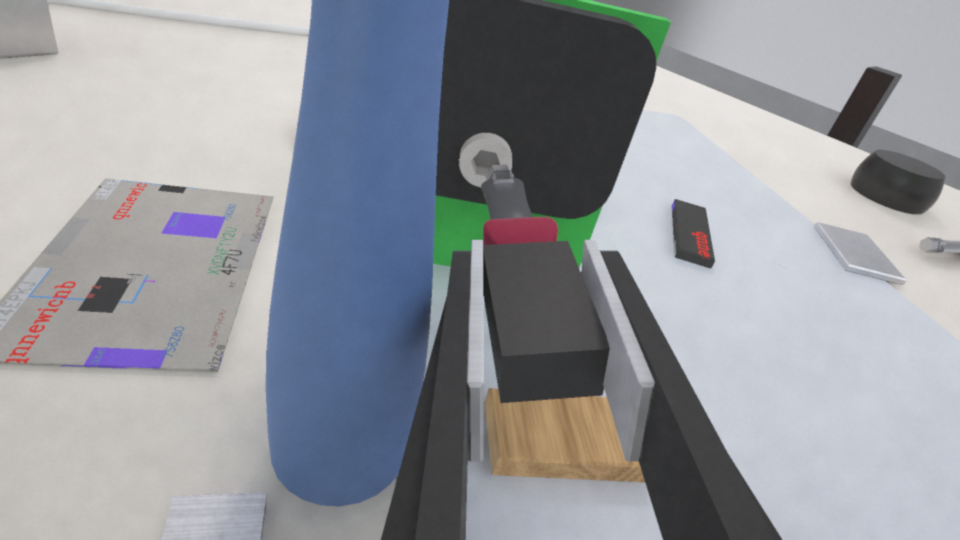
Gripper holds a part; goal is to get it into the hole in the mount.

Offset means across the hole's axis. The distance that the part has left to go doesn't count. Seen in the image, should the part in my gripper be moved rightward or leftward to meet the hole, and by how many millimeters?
Leftward, 4 mm
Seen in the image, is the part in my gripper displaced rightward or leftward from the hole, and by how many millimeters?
Rightward, 4 mm
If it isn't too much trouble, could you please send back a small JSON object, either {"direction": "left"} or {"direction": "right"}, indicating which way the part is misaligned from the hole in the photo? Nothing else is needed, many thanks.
{"direction": "right"}
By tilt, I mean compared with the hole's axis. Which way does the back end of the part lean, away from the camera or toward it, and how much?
Away from the camera, 2 degrees.
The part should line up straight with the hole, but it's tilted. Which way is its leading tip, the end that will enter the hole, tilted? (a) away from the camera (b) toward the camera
b
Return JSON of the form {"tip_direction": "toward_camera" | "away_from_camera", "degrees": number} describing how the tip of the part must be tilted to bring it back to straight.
{"tip_direction": "away_from_camera", "degrees": 2}
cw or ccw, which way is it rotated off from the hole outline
ccw
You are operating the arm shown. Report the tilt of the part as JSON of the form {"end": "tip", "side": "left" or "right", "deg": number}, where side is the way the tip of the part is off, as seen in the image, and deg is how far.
{"end": "tip", "side": "left", "deg": 6}
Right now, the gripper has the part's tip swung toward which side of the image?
Left
